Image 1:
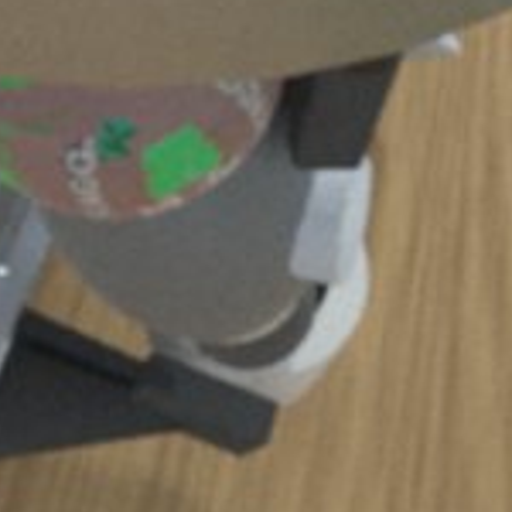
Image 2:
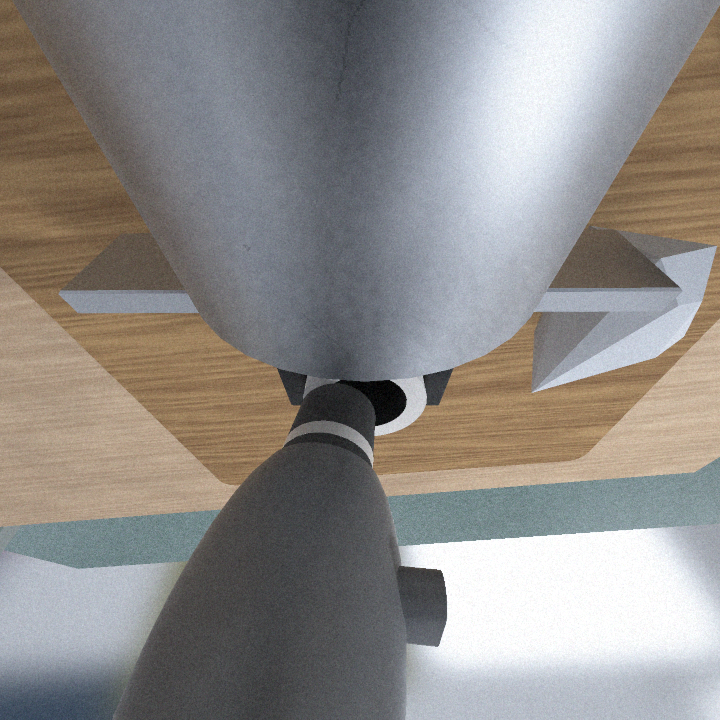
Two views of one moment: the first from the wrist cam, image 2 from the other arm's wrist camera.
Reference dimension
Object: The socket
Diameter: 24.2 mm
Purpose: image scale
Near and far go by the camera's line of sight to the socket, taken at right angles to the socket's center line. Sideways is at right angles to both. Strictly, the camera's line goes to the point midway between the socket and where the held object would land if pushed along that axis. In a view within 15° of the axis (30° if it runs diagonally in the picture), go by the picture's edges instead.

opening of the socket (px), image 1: [256, 262]
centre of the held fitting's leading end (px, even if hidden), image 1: [249, 302]
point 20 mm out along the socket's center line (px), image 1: [273, 216]
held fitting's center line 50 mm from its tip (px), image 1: [175, 162]
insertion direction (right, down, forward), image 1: [-0.01, 0.53, 0.85]
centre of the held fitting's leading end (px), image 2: [338, 413]
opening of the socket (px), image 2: [364, 403]
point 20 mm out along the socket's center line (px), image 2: [364, 470]
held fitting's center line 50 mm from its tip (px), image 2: [281, 655]
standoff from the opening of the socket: 2.9 mm
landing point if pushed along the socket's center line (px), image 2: [338, 404]
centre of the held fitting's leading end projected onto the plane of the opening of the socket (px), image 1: [247, 307]

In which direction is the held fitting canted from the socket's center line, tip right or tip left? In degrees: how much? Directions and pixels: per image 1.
right, 15°

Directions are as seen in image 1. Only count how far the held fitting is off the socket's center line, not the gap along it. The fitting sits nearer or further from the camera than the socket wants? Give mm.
Nearer, 7.5 mm.

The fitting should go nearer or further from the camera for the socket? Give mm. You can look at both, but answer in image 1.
Further, 7.5 mm.

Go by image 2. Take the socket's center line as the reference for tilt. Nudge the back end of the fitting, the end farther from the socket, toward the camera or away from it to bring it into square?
Away from it

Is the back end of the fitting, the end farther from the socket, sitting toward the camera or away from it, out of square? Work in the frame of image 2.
Toward the camera
